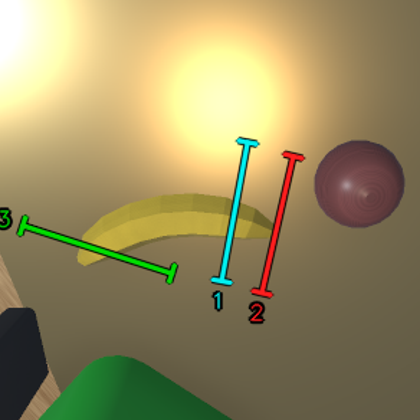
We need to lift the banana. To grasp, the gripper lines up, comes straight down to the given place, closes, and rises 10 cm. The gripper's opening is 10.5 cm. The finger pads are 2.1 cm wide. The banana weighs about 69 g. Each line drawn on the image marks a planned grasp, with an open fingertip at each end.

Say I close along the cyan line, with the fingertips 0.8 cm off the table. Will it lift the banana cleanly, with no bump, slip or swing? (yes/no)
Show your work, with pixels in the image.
Open fingertips: [221, 281] and [247, 142]
Way in: clear.
The fingers overlap it by 1.8 cm from their tips.
Width at the pads: 2.9 cm
Once gripped, the pads press on it head-on.
Weight: about 69 g
Center of mass: [168, 224], 4.2 cm horizontally from the middle of where it's gripped
The pads can hold that.
Answer: yes
